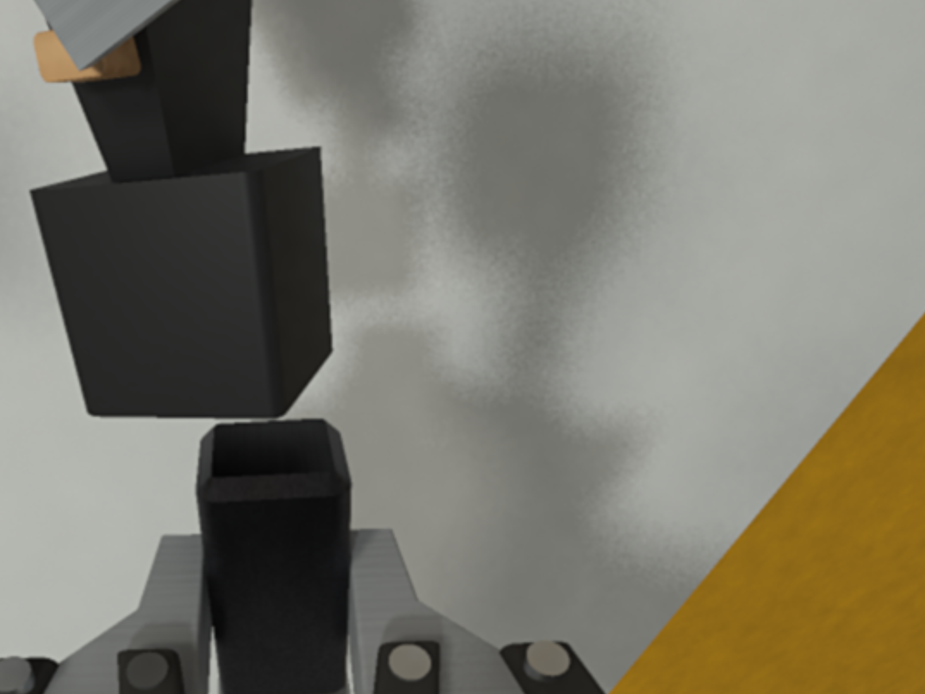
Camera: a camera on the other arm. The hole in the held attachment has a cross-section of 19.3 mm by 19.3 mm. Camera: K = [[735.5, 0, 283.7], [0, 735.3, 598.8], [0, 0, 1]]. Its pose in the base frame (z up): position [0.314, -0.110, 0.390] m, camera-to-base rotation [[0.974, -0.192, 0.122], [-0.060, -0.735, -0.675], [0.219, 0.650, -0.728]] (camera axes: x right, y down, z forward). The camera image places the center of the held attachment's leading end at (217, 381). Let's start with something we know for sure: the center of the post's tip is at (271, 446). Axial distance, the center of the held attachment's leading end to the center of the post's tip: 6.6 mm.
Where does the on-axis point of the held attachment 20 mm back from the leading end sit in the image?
(189, 195)
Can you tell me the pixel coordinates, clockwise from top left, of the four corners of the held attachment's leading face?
(81, 417), (167, 352), (336, 350), (283, 421)
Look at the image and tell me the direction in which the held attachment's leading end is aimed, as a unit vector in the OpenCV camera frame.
[0.10, 0.82, 0.57]
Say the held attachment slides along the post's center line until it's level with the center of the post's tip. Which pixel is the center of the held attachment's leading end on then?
(221, 431)
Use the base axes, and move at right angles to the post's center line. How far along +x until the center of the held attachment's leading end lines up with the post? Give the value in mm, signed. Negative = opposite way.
5
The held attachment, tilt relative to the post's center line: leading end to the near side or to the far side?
near side
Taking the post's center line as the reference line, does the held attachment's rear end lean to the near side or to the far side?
far side
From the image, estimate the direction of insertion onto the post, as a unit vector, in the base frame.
[-0.04, -1.00, 0.06]
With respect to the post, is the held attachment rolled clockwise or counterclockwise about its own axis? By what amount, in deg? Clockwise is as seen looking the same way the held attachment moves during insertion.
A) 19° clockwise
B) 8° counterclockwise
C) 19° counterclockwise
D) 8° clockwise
A
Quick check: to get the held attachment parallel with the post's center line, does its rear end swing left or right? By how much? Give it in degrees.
3° right
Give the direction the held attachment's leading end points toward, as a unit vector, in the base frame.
[0.01, -0.99, 0.14]
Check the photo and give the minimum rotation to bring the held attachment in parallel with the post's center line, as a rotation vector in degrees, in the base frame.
[5, 0, -3]
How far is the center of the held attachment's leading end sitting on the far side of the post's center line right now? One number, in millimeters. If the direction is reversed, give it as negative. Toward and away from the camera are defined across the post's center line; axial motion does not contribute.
5
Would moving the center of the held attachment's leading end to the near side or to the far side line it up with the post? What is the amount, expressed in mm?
5 mm to the near side
